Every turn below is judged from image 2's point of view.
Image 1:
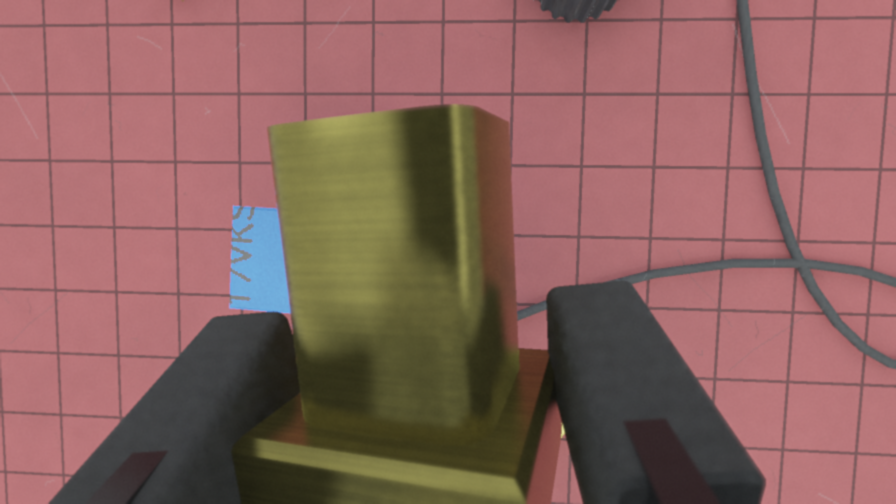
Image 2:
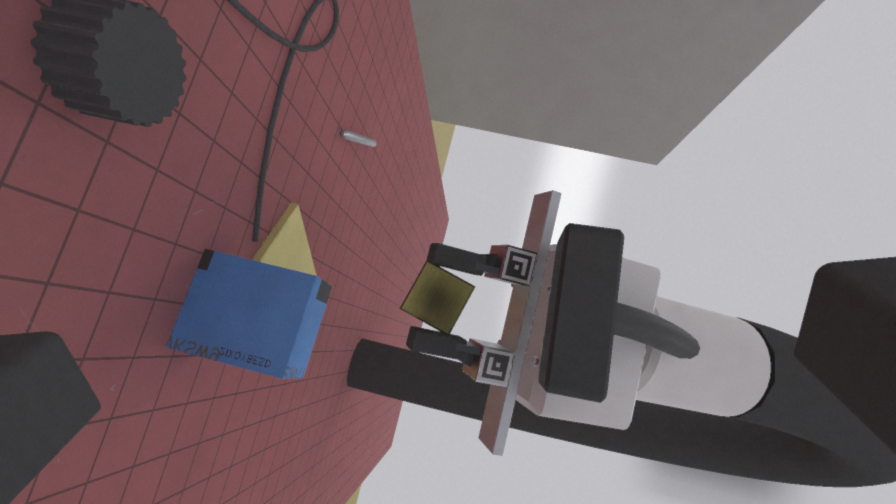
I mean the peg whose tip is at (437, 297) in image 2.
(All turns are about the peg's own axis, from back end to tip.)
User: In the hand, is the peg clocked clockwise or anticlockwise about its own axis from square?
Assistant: Clockwise

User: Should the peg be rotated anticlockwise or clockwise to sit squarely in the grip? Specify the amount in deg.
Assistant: 15° anticlockwise
